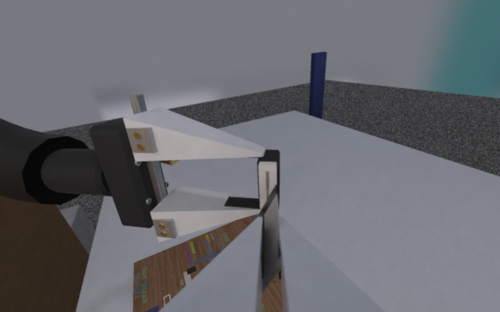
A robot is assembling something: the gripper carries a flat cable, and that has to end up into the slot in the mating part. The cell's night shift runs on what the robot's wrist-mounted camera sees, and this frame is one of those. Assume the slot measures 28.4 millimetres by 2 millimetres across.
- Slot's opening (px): (267, 190)
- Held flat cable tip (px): (267, 200)
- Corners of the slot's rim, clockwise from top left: (265, 171), (269, 171), (269, 207), (266, 207)
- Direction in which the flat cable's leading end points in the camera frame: [0.07, -0.43, 0.90]
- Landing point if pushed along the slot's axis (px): (267, 197)
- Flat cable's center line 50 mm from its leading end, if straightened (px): (258, 263)
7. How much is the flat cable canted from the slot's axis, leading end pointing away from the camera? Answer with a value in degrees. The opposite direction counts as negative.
-2.1
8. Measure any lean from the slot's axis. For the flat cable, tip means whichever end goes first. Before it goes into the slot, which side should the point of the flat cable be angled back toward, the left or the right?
It should be angled back toward the right.
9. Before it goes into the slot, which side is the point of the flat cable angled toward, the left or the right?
It's angled toward the left.
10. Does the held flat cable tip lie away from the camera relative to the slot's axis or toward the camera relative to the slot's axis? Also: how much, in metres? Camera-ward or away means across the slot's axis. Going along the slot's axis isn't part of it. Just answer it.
Away, 0.0057 m
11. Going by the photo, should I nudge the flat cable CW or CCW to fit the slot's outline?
Nudge it 26.0° CCW.
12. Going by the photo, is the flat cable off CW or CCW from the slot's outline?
It's off 26.0° CW.
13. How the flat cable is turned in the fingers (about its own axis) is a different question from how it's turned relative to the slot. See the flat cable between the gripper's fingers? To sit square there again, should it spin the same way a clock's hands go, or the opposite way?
It should spin the opposite way to a clock's hands, by 26.0°.
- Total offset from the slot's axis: 0.0057 m
